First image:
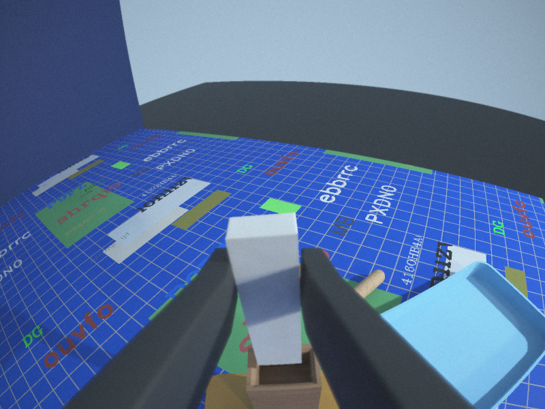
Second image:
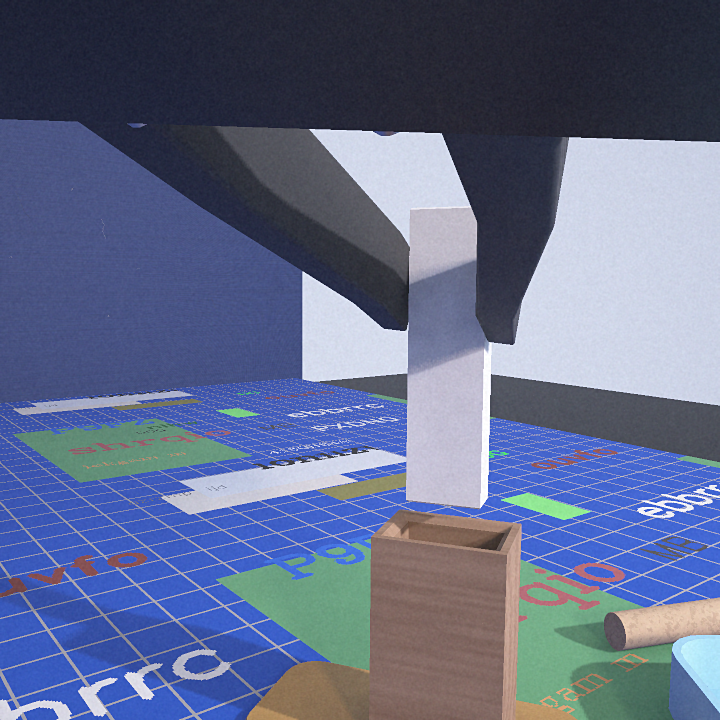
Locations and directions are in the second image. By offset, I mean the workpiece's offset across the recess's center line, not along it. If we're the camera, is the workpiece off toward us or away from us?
away from us
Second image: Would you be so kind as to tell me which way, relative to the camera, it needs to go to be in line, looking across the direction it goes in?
Toward the camera
